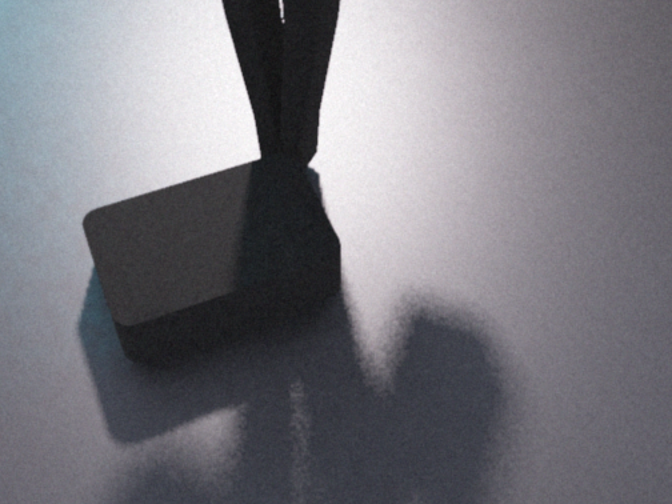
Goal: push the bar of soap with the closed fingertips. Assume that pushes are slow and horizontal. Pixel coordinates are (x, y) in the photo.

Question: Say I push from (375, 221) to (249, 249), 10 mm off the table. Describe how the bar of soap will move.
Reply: It slides along with almost no turn.

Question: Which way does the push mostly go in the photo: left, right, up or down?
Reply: left
